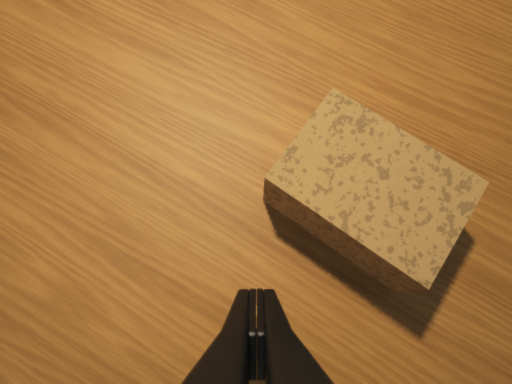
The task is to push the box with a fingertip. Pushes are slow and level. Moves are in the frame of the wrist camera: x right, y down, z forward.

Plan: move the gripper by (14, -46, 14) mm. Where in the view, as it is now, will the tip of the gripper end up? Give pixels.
(294, 175)

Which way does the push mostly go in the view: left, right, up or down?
up

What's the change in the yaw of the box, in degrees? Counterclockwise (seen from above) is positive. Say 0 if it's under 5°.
-25

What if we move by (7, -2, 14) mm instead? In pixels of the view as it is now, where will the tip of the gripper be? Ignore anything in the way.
(273, 291)

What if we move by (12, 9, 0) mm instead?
(291, 333)

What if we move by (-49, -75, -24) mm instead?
(77, 59)

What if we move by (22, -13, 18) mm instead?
(313, 260)

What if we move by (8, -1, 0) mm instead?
(280, 303)
